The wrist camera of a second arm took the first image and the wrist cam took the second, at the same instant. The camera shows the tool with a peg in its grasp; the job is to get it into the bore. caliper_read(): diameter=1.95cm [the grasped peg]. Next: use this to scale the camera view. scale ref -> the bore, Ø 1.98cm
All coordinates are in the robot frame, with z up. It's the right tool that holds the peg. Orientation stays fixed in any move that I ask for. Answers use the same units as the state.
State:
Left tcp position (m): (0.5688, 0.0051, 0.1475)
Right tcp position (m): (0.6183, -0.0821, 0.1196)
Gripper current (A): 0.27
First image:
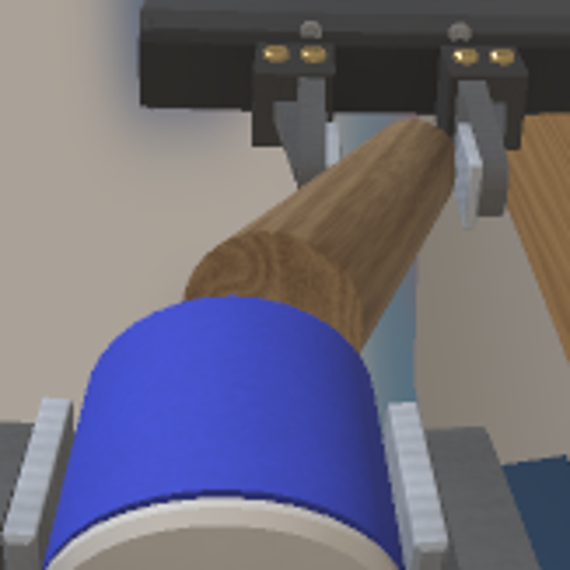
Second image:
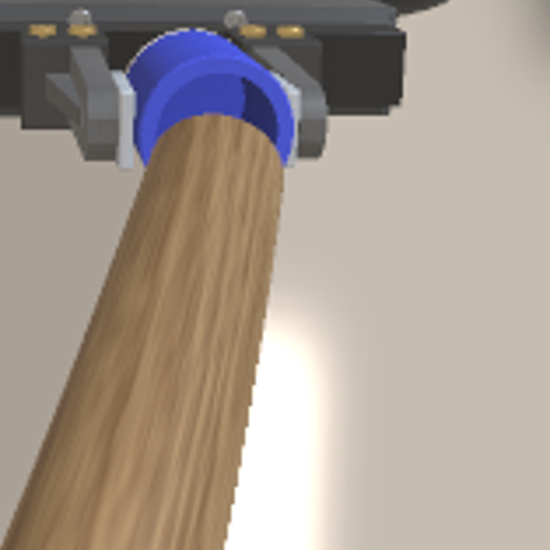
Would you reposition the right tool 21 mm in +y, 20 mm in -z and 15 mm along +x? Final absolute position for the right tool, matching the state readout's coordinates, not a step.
(0.6333, -0.0611, 0.0996)
